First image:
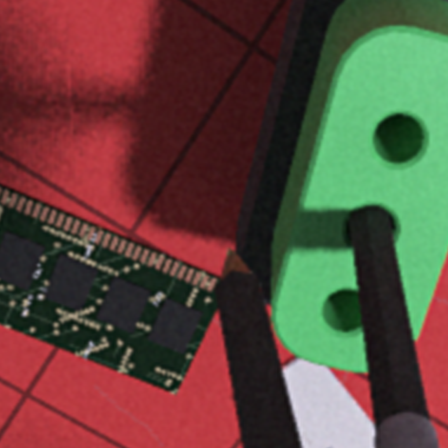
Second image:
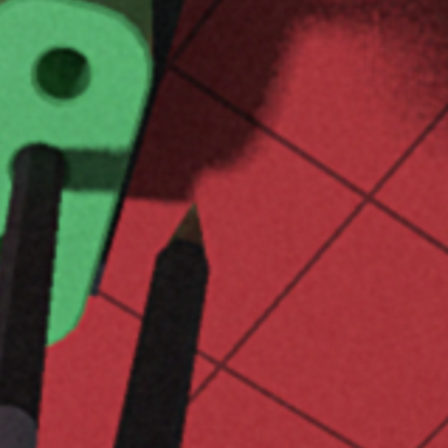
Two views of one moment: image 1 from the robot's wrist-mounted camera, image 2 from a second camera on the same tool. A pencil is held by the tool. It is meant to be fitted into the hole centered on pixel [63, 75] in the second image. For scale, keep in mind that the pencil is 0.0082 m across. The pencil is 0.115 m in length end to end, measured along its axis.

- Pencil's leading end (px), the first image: (230, 250)
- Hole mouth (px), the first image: (345, 312)
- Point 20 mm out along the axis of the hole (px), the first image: (350, 362)
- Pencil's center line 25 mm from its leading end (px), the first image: (243, 311)
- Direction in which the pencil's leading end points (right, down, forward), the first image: [-0.12, -0.51, 0.85]
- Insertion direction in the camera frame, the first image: [0.00, -0.52, 0.85]
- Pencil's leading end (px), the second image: (194, 205)
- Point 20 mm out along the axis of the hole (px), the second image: (57, 128)
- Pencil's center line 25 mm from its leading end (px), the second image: (178, 285)
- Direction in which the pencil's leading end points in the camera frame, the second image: [0.14, -0.54, 0.83]
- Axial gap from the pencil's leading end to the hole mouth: 11 mm
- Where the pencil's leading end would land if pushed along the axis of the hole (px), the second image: (192, 174)
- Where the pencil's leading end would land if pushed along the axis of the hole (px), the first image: (232, 227)

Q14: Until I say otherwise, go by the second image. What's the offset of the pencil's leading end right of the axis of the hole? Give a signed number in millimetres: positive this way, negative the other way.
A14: 21

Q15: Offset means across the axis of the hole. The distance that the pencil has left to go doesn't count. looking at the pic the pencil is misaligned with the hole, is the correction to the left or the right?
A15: to the left

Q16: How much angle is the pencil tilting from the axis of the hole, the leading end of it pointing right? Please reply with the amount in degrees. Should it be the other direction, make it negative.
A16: 7

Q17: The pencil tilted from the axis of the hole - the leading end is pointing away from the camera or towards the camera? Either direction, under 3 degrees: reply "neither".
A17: neither

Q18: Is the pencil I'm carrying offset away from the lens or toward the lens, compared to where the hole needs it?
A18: It's offset away from the lens.

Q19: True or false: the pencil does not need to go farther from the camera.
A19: True

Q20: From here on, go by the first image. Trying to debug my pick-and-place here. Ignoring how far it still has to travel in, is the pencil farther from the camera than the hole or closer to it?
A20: Closer

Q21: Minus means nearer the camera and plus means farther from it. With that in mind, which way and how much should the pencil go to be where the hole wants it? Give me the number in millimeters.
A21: +17 mm
